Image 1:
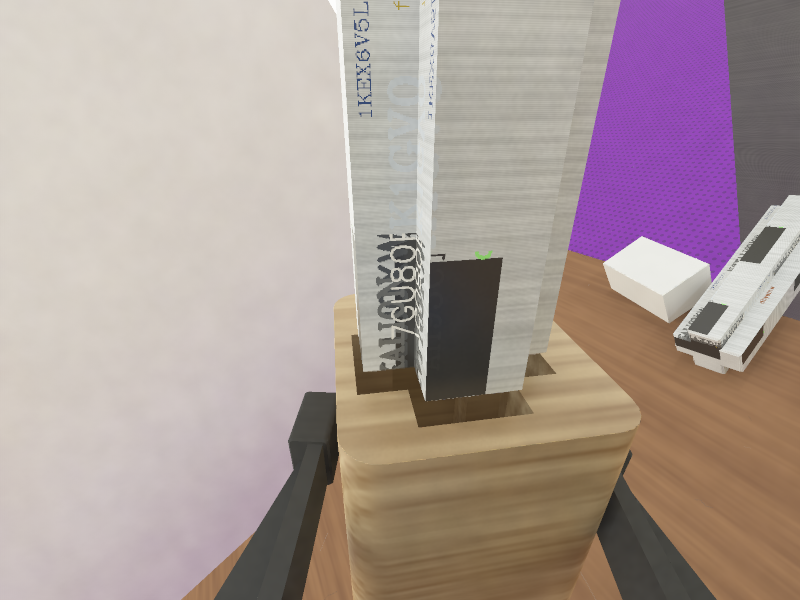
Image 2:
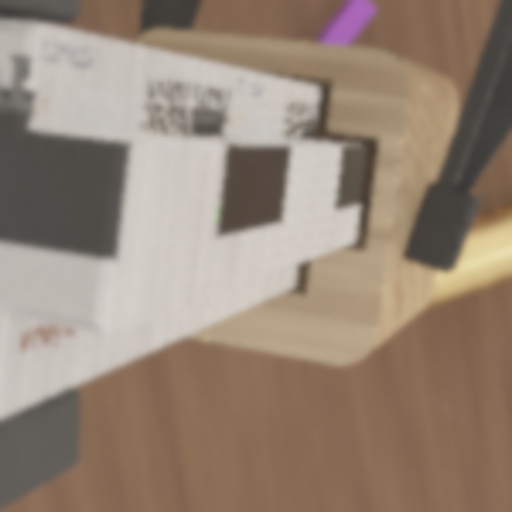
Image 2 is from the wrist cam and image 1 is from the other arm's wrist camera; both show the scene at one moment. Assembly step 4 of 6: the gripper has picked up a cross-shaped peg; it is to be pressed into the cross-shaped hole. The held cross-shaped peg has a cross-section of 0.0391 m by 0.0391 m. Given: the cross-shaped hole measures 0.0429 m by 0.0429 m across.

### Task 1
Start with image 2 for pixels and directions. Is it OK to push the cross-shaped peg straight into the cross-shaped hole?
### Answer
Yes. It's lined up and straight, so slide it straight in.
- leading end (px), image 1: (445, 341)
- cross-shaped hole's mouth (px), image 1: (446, 352)
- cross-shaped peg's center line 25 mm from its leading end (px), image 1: (452, 236)
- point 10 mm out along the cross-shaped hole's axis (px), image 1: (449, 315)
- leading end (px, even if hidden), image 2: (262, 180)
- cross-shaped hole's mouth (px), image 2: (264, 180)
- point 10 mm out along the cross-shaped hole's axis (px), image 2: (252, 181)
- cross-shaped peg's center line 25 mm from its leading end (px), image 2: (230, 183)
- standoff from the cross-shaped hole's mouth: 3 mm
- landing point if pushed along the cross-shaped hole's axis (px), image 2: (266, 180)
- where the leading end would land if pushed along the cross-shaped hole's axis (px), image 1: (444, 353)

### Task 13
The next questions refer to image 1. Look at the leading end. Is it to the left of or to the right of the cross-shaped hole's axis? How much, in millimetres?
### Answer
0 mm
